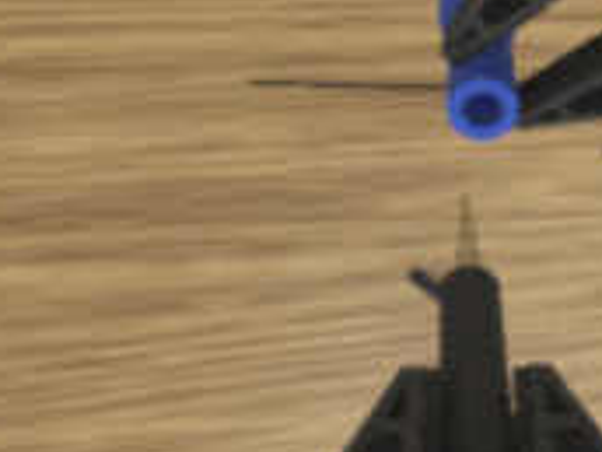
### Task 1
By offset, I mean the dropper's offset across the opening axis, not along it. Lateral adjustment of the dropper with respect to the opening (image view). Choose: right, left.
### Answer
Right
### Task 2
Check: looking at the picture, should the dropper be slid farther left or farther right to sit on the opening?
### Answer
Farther right
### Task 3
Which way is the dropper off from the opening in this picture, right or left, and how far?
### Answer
Left, 4 mm
